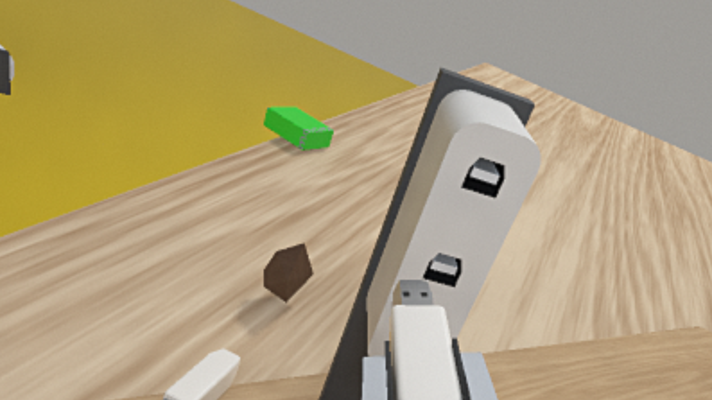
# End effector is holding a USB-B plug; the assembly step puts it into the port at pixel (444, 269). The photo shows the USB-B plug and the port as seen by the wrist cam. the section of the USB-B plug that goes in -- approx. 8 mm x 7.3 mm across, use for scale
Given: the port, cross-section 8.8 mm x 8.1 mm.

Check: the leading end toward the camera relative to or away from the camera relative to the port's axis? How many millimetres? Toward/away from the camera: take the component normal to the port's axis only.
Toward, 10 mm

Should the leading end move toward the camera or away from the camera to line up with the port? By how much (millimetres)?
Away, 10 mm

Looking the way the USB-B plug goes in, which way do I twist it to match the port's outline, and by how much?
Clockwise, 16°

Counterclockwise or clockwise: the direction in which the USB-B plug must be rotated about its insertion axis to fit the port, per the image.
clockwise

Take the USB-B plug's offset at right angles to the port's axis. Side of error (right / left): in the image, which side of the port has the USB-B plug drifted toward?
Left

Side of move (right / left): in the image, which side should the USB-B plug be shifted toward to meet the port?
Right

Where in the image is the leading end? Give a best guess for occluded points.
(412, 294)

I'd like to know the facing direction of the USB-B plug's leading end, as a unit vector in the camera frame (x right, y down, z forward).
[-0.05, -0.55, 0.83]

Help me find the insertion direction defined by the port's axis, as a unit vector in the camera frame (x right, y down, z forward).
[-0.05, -0.55, 0.83]

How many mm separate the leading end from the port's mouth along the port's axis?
25 mm
